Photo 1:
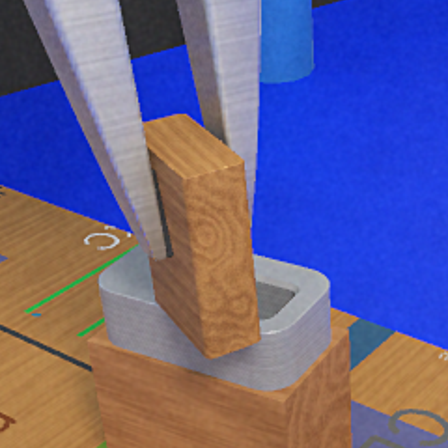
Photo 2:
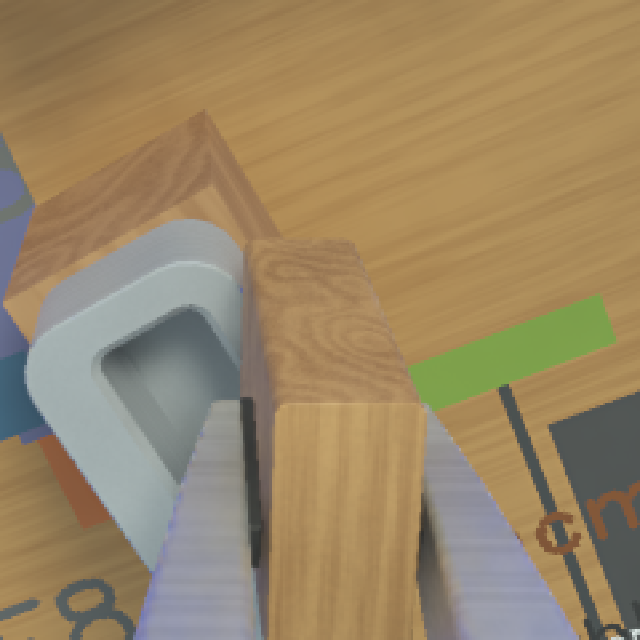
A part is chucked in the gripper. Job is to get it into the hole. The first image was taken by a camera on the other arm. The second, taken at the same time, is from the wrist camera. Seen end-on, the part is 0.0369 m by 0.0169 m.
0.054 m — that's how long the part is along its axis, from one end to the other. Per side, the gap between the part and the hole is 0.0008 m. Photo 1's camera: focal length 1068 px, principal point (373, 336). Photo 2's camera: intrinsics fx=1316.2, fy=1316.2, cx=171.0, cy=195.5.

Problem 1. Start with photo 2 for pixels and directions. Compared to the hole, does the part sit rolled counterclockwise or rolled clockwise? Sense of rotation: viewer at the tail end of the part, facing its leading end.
Clockwise

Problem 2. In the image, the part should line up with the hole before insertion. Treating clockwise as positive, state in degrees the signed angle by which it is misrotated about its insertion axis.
+31°

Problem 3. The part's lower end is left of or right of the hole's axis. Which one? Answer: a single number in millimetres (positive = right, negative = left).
15.2

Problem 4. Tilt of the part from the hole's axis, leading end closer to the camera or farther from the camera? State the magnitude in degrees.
0°

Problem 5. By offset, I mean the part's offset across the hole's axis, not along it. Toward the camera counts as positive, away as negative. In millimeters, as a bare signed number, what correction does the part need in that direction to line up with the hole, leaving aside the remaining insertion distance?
-12.7

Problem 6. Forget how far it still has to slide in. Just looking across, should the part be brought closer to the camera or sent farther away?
farther away
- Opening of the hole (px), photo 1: (226, 287)
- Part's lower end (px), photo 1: (206, 319)
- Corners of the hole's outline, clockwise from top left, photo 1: (155, 287), (190, 259), (298, 287), (266, 318)
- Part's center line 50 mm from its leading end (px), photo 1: (186, 158)
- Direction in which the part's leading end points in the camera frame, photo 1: [0.02, 0.82, 0.57]
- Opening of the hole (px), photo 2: (207, 432)
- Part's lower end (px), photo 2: (296, 352)
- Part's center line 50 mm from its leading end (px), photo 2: (339, 530)
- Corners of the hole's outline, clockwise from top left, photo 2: (93, 363), (196, 307), (318, 498), (218, 550)
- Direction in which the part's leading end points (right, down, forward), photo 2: [-0.01, -0.30, 0.95]
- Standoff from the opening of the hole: 1.6 mm
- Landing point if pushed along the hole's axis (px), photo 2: (295, 347)
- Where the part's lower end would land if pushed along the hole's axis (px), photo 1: (207, 324)
